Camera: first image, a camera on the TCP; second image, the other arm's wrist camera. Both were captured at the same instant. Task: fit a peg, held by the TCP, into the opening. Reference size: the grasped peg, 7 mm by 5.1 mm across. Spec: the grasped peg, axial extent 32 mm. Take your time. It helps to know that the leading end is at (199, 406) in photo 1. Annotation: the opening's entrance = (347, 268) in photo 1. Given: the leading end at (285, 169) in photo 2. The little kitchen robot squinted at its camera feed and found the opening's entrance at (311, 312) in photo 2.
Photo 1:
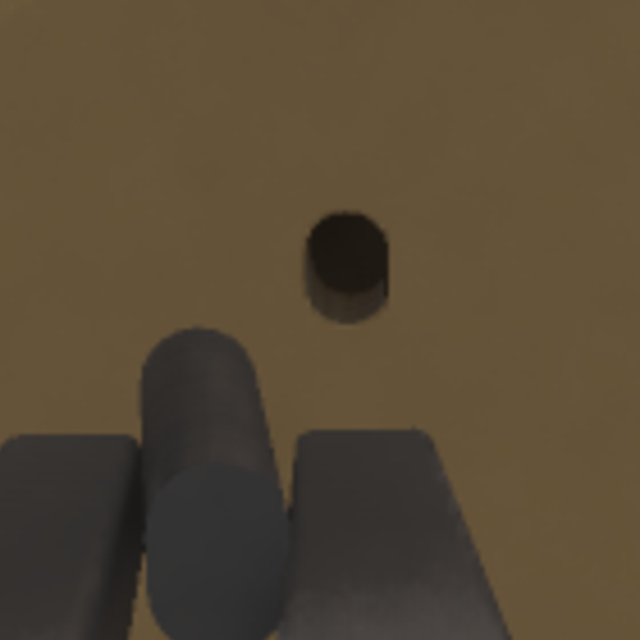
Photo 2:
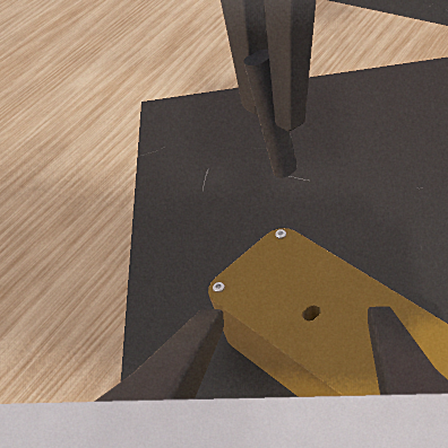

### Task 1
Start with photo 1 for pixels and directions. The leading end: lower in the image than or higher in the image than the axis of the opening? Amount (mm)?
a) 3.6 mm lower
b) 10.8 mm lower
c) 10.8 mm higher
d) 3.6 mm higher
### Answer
d

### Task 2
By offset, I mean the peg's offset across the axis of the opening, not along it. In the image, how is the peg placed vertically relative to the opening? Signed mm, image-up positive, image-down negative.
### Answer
+3.6 mm

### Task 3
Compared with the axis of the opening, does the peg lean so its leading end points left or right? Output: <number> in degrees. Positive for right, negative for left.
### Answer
-4

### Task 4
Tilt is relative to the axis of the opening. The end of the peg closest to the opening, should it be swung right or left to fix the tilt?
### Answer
It should be swung right.

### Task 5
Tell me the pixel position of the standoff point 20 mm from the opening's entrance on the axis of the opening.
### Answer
(341, 313)

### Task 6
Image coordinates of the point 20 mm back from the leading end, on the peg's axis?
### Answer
(210, 495)

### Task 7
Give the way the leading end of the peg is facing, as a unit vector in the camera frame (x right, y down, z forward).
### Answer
[-0.11, -0.16, 0.98]

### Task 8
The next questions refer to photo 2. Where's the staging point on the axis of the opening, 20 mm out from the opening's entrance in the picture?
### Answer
(305, 278)

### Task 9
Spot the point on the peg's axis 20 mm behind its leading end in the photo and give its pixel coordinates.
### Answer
(269, 103)

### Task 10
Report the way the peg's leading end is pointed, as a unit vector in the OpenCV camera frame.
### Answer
[0.11, 0.64, 0.76]

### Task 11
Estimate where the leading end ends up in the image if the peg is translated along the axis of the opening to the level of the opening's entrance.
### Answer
(315, 326)

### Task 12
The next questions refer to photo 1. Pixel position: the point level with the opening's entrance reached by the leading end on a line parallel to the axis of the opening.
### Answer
(264, 212)
